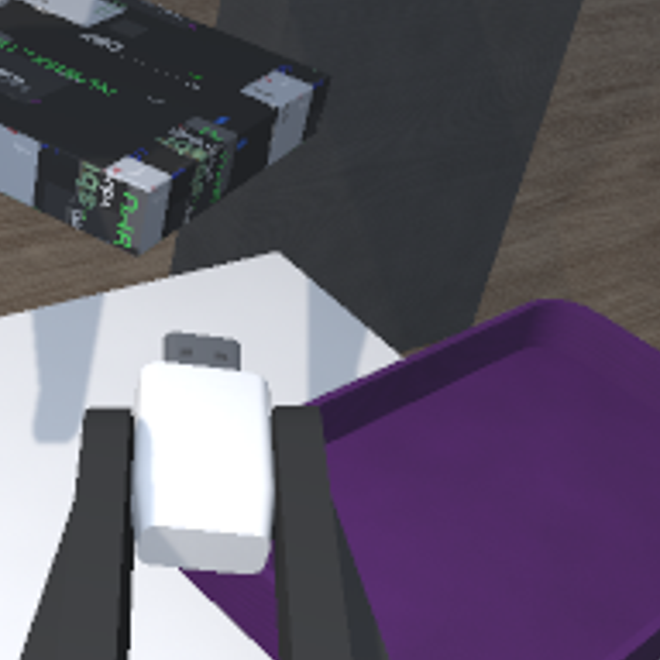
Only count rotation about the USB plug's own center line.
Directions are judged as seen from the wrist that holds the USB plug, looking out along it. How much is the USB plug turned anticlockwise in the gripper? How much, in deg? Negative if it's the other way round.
-10

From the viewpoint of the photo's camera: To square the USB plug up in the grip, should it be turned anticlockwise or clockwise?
anticlockwise
